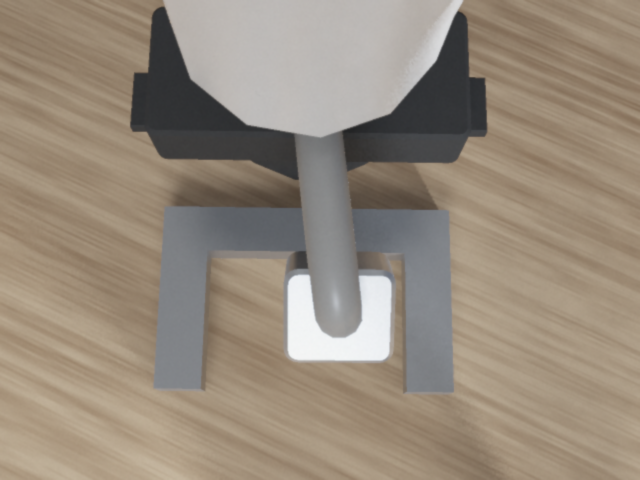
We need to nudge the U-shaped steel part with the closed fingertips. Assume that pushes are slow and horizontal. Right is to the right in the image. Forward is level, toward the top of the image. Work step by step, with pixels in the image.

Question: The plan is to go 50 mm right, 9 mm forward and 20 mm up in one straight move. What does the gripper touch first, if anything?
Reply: Path of the gripper's tip: (310, 175) to (426, 142)
Height above the table: 4 mm to 25 mm
Nothing is in the way.
Answer: Nothing
